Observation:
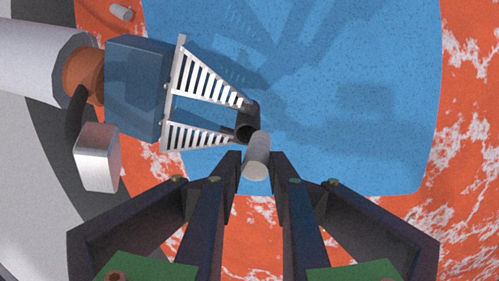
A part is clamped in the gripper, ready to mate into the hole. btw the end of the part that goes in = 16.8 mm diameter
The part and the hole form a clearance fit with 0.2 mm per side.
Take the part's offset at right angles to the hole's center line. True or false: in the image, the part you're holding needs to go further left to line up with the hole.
True

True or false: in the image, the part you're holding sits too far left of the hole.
False

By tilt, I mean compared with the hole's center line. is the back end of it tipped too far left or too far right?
left

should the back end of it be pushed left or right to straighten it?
right
